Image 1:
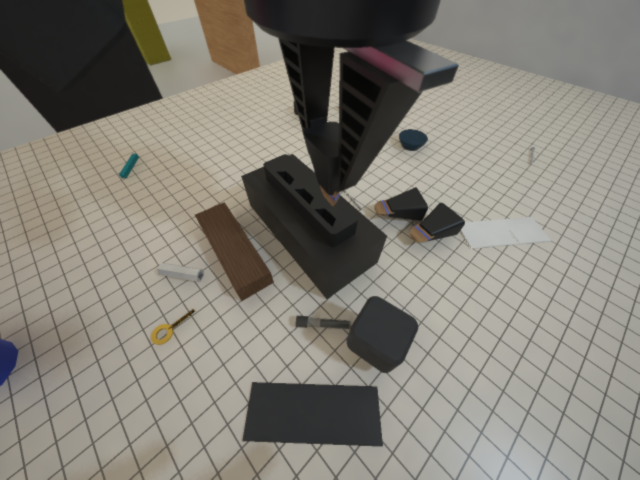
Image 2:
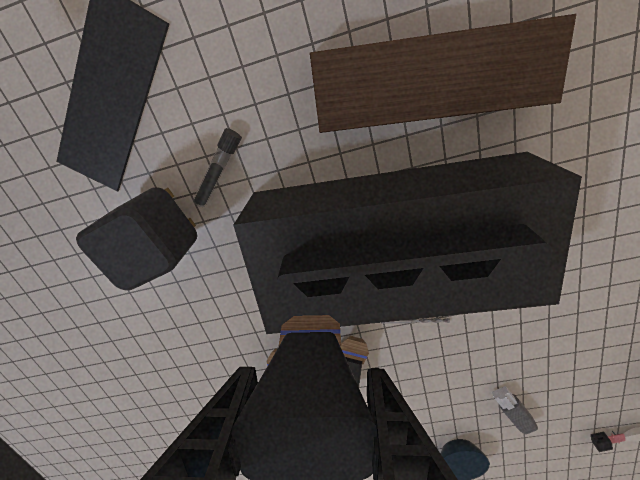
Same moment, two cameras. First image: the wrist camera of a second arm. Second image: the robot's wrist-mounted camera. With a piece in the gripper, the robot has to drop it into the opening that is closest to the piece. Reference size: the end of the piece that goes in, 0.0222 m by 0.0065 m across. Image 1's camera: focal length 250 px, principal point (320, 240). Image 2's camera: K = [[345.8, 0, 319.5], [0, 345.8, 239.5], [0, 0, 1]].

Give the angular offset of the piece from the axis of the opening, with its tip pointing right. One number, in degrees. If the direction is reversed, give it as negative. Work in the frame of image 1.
1
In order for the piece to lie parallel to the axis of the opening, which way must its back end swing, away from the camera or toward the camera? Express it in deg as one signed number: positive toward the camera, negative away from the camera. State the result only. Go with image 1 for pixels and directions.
1
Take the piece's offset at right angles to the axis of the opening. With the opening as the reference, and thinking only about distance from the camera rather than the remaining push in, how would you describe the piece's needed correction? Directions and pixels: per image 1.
Further from the camera
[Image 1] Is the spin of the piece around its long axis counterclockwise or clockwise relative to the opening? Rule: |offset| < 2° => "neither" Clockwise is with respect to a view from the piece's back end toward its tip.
clockwise
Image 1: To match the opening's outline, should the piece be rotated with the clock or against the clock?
against
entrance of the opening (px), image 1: (326, 215)
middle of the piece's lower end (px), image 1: (330, 200)
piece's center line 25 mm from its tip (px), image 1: (331, 175)
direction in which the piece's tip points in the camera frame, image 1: [0.02, 0.61, 0.79]
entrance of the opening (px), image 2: (322, 287)
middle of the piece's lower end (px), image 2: (311, 319)
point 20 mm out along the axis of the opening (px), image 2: (321, 316)
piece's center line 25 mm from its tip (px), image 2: (309, 367)
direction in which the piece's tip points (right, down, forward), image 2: [0.01, -0.45, 0.89]
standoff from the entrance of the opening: 21.2 mm
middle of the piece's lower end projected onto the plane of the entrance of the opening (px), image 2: (314, 289)
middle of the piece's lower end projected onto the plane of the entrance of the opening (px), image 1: (329, 218)
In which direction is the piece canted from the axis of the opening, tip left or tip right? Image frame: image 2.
left
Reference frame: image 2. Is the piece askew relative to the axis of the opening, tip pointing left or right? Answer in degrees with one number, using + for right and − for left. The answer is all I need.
-2
